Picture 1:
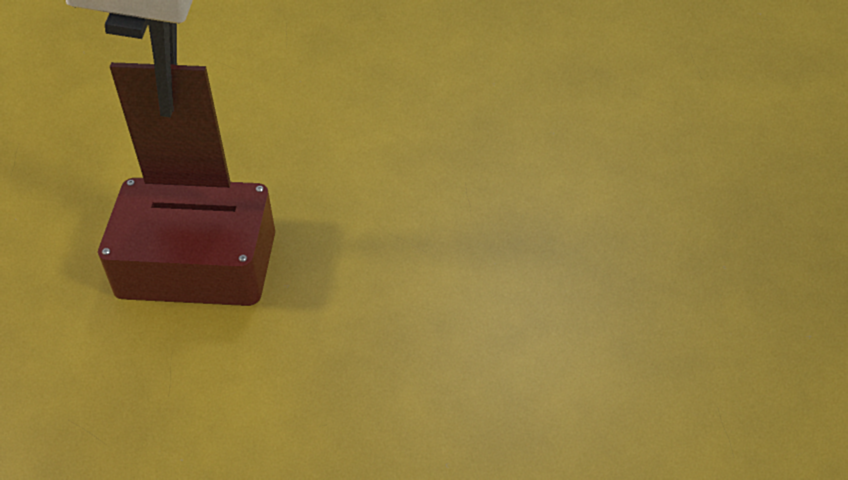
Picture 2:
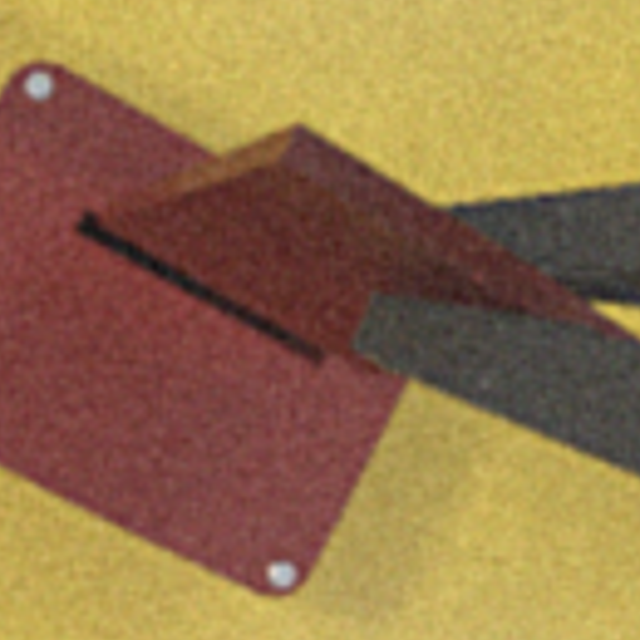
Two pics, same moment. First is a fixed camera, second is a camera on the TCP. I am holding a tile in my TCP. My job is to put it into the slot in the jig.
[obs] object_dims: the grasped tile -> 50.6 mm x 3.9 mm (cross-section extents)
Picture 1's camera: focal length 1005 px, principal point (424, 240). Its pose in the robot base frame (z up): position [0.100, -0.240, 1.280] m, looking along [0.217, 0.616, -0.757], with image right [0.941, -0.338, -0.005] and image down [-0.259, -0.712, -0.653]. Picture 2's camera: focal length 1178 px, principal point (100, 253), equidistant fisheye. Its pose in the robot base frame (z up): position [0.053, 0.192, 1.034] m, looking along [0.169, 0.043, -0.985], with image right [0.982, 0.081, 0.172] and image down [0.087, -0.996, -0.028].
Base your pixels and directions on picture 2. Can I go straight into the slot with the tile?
Yes. It's lined up and straight, so slide it straight in.
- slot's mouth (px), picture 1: (193, 206)
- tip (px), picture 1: (187, 183)
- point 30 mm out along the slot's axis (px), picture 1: (184, 171)
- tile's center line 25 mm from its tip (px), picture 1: (180, 153)
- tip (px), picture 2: (239, 289)
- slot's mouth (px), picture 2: (206, 289)
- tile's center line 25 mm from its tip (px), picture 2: (291, 288)
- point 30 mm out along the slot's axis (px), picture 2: (257, 290)
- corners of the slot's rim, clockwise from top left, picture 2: (85, 207), (331, 345), (320, 368), (73, 230)
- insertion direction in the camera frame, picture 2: [-0.17, 0.03, 0.98]
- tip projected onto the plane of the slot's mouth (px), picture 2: (207, 289)
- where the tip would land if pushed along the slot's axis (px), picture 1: (193, 206)
